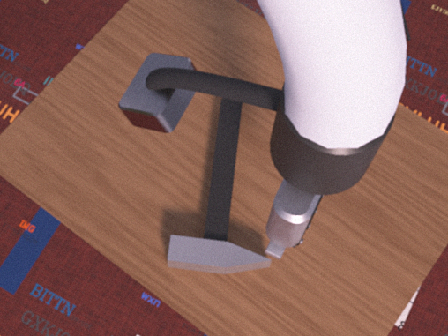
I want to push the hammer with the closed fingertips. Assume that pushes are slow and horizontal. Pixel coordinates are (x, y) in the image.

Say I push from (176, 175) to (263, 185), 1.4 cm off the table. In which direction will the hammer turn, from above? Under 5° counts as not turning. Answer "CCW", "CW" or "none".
CW
